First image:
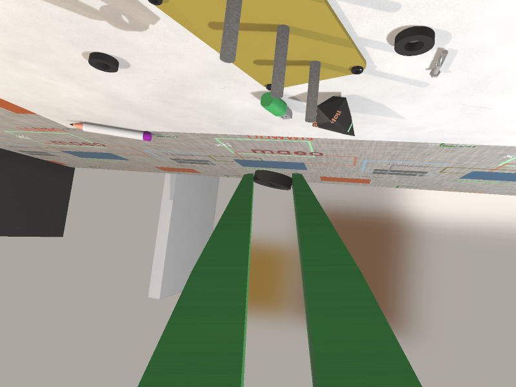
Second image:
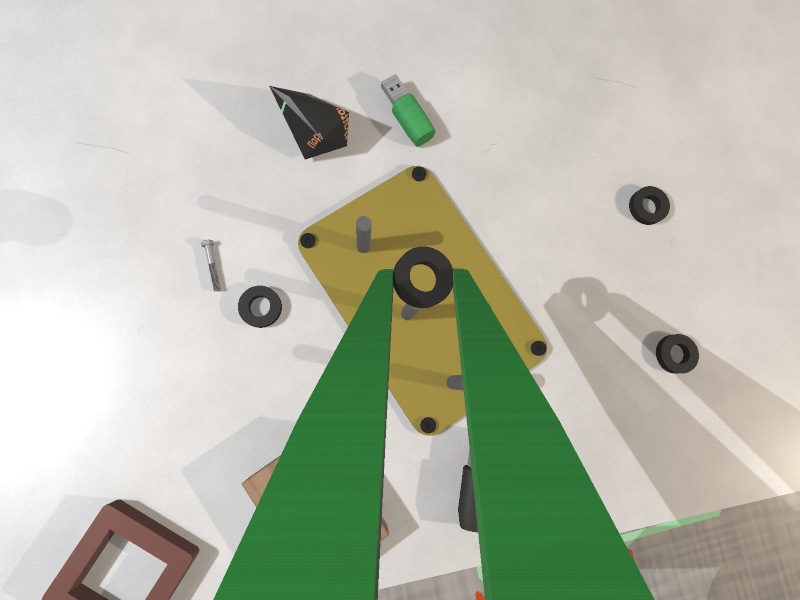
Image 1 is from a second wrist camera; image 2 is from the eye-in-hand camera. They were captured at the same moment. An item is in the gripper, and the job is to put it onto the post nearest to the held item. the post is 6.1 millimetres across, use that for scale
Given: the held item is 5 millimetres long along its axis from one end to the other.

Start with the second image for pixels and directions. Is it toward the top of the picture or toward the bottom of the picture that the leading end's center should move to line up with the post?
Down
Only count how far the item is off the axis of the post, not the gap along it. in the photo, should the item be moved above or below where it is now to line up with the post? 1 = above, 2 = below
2
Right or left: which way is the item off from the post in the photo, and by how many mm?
Left, 2.5 mm
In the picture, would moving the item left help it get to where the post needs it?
No
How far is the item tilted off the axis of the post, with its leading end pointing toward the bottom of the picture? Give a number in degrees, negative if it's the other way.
0.1
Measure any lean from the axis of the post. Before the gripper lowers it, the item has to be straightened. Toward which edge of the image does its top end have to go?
Left
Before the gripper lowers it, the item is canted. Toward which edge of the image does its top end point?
Right
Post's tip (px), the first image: (276, 95)
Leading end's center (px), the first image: (274, 175)
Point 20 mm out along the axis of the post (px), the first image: (272, 136)
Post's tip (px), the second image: (416, 301)
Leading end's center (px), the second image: (421, 279)
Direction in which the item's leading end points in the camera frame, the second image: [-0.21, 0.16, 0.96]
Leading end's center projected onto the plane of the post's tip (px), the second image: (409, 298)
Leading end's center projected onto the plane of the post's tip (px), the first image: (281, 97)
